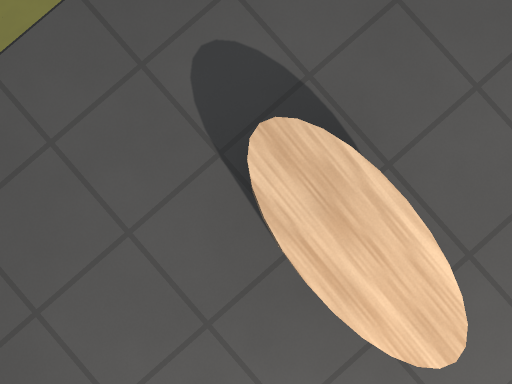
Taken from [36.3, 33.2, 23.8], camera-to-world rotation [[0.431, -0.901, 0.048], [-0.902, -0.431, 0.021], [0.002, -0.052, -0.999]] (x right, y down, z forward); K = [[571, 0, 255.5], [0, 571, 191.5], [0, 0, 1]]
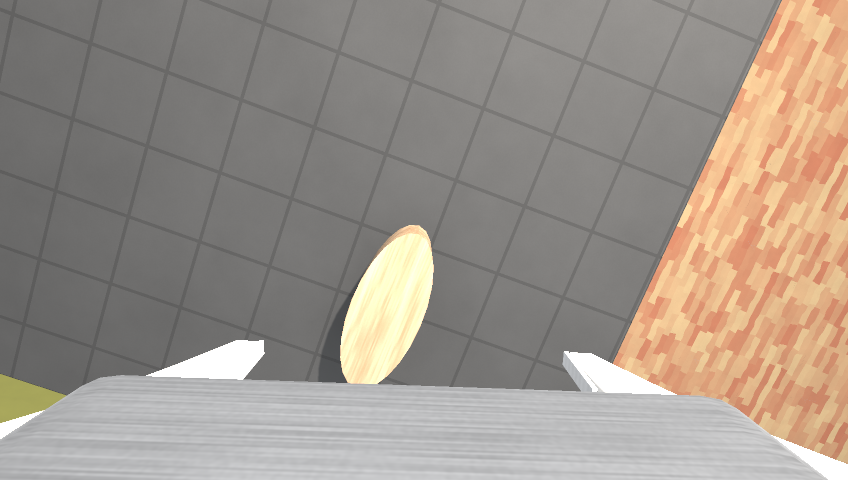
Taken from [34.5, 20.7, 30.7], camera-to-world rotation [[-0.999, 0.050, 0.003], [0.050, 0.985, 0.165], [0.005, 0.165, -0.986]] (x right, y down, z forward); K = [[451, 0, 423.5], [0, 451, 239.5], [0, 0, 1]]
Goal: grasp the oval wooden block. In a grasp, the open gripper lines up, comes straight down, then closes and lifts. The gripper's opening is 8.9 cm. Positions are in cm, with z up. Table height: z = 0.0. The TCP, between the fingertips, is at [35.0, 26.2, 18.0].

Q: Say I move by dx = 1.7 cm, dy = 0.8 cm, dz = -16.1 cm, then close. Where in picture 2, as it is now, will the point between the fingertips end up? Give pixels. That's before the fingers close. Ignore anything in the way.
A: [392, 263]

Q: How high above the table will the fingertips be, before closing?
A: 1.8 cm

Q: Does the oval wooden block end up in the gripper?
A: Yes
